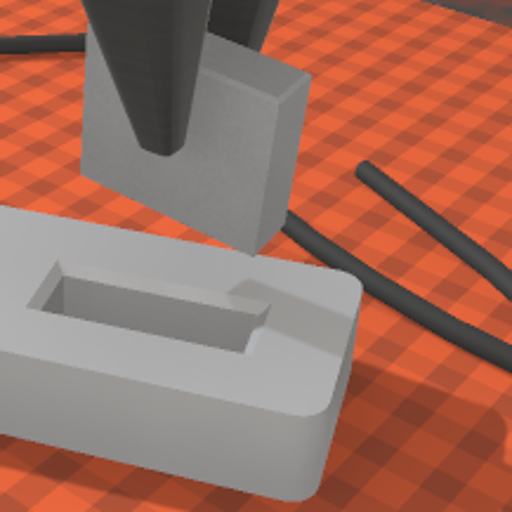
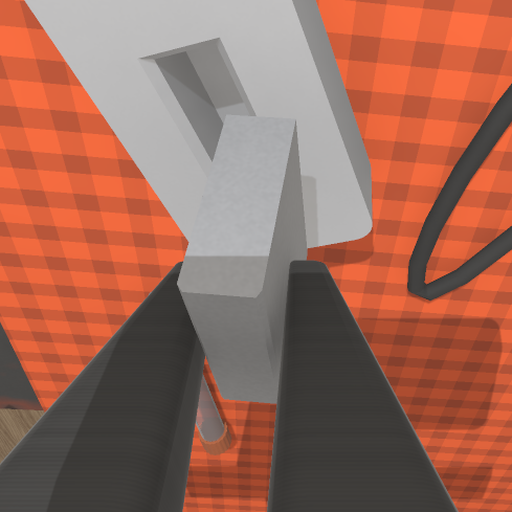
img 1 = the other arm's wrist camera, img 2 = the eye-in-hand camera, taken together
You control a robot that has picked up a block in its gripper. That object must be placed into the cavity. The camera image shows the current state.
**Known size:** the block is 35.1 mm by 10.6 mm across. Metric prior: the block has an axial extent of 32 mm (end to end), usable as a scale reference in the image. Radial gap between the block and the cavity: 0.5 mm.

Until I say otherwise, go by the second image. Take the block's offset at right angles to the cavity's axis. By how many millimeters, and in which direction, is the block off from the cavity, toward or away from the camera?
3.5 mm toward the camera
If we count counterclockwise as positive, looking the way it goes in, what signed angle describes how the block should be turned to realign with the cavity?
16°
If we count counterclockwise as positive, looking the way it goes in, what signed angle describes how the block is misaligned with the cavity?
-16°
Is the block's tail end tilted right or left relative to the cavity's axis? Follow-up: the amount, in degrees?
Left, 3 degrees
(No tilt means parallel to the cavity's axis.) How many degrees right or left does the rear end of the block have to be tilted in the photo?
3° right.
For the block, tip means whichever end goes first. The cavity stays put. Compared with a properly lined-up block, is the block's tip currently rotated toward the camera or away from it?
The tip is rotated 7° toward the camera.
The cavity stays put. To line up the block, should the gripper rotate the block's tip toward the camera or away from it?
Rotate the tip 7° away from the camera.
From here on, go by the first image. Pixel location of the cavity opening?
[149, 305]
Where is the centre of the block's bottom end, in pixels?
[180, 202]
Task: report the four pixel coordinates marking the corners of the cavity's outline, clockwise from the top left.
[63, 267], [259, 306], [243, 346], [39, 303]
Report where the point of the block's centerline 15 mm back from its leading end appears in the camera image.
[188, 131]
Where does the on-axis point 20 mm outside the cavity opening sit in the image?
[152, 206]
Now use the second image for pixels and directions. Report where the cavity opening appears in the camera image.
[225, 137]
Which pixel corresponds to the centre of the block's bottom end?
[272, 189]
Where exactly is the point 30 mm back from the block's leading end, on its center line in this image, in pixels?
[239, 346]
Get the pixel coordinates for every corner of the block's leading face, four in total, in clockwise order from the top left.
[232, 115], [292, 118], [304, 247], [257, 244]
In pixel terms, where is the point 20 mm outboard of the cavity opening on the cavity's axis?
[208, 212]
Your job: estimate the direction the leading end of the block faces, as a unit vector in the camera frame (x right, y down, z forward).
[0.09, -0.79, 0.60]
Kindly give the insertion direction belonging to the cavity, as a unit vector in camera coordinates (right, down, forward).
[0.02, -0.73, 0.69]
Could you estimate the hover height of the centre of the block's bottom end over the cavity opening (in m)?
0.0152 m
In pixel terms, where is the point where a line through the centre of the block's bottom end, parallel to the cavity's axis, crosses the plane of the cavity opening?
[279, 134]
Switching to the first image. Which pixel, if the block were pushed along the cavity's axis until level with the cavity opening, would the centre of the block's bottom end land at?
[177, 274]
